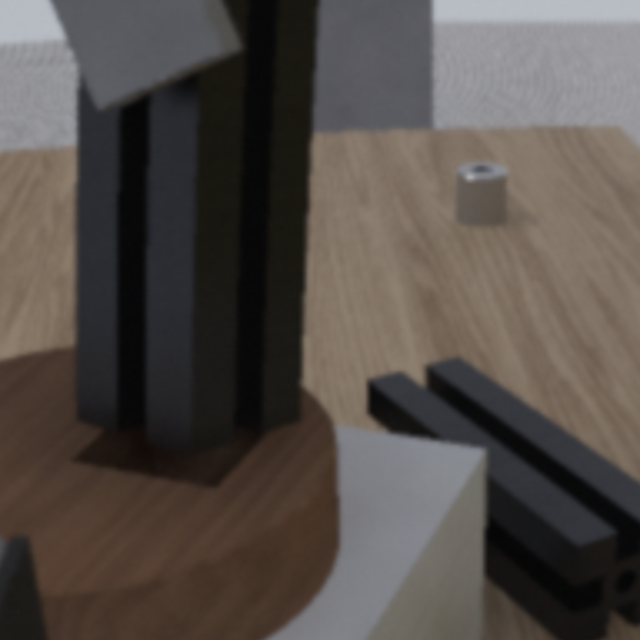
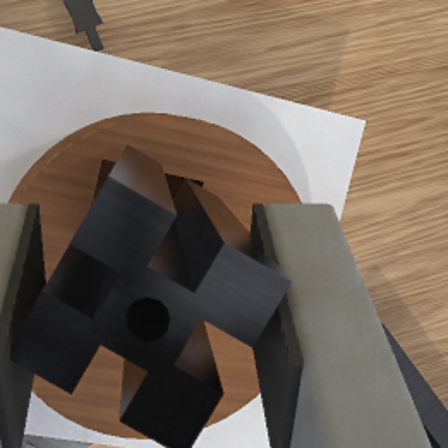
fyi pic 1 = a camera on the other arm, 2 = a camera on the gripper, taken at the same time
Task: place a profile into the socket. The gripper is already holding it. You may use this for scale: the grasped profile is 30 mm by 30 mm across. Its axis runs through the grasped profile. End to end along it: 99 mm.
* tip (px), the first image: x=188, y=421
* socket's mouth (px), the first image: x=179, y=436
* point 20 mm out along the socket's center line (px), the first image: x=171, y=341
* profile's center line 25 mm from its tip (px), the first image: x=190, y=290
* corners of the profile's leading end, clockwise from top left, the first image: x=76, y=420, x=187, y=390, x=300, y=421, x=190, y=456
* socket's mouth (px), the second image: x=141, y=222
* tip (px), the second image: x=146, y=216
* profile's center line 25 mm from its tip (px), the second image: x=146, y=231
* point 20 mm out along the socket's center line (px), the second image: x=155, y=236
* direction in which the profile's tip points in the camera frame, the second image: [0.00, -0.08, 1.00]
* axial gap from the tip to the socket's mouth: 4 mm
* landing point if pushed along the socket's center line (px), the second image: x=144, y=214
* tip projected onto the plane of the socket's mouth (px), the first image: x=190, y=439
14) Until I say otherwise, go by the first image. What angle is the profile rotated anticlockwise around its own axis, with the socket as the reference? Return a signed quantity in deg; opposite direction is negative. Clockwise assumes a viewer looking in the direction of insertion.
-16.6
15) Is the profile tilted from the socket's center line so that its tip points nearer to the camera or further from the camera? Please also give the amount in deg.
nearer, 10.1°
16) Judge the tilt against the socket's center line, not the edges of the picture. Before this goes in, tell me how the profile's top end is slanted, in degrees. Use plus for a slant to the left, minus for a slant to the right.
-5.3°
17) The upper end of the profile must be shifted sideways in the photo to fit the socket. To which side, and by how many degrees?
Left, 5.3°
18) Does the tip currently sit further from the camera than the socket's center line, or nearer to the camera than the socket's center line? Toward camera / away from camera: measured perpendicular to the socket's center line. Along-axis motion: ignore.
nearer
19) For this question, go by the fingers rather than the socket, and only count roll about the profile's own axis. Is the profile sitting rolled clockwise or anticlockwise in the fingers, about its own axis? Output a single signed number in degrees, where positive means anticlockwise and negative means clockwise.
-30.1
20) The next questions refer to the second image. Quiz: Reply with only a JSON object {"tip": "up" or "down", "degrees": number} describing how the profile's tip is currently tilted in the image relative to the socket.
{"tip": "down", "degrees": 2.3}
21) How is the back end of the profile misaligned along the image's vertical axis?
Tilted up
